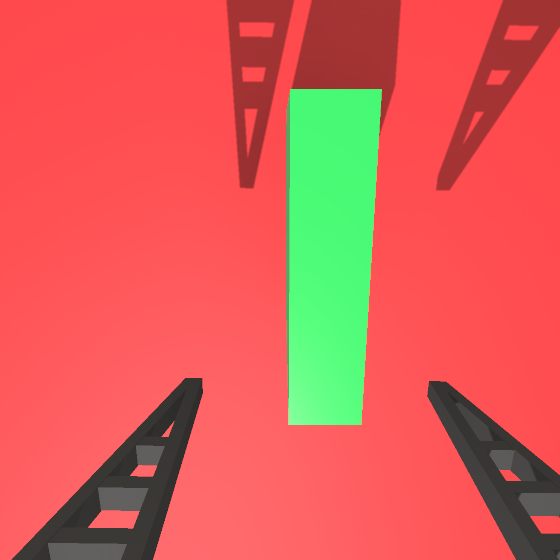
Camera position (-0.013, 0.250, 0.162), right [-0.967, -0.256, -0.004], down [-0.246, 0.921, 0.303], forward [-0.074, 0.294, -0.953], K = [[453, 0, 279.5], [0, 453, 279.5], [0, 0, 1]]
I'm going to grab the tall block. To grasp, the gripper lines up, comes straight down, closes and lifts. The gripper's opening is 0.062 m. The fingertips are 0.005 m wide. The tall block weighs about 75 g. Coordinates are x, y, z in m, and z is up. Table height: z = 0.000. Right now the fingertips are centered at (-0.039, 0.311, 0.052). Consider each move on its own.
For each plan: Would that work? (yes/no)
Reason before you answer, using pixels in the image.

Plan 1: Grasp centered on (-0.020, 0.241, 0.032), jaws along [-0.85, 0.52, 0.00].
Open fingertips: (234, 15) and (390, 194)
Their height above the table: 0.032 m
Way in: clear.
The fingers overlap it by 0.045 m from their tips.
They meet a corner or a slope.
That's too steep for friction to hold.
Answer: no

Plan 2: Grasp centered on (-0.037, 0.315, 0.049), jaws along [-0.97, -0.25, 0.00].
Open fingertips: (196, 390) and (415, 393)
Their height above the table: 0.049 m
Way in: clear.
Between the pads: nothing. They close 0.006 m to the side of it.
Answer: no

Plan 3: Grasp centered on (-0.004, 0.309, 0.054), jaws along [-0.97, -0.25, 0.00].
Open fingertips: (72, 351) and (308, 354)
Their height above the table: 0.054 m
Way in: a finger hits the tall block at (335, 412).
Answer: no

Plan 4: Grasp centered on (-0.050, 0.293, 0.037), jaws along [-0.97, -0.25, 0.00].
Open fingertips: (259, 314) and (468, 317)
Their height above the table: 0.037 m
Way in: clear.
The fingers overlap it by 0.040 m from their tips.
Width at the pads: 0.020 m
Once gripped, the pads press on it about 10° from head-on.
Weight: about 75 g
Center of mass: (315, 235), 0.024 m horizontally from the middle of where it's gripped
The pads can hold that.
Answer: yes

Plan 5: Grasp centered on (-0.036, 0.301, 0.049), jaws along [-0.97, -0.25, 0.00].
Open fingertips: (202, 346) and (429, 349)
Their height above the table: 0.049 m
Way in: clear.
The fingers overlap it by 0.028 m from their tips.
Width at the pads: 0.015 m
Once gripped, the pads press on it head-on.
Weight: about 75 g
Center of mass: (315, 235), 0.029 m horizontally from the middle of where it's gripped
The pads can hold that.
Answer: yes

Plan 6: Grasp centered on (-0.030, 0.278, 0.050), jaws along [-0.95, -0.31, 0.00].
Open fingertips: (199, 271) and (440, 258)
Their height above the table: 0.050 m
Way in: clear.
The fingers overlap it by 0.027 m from their tips.
Width at the pads: 0.015 m
Once gripped, the pads press on it head-on.
Weight: about 75 g
Center of mass: (315, 235), 0.005 m horizontally from the middle of where it's gripped
The pads can hold that.
Answer: yes
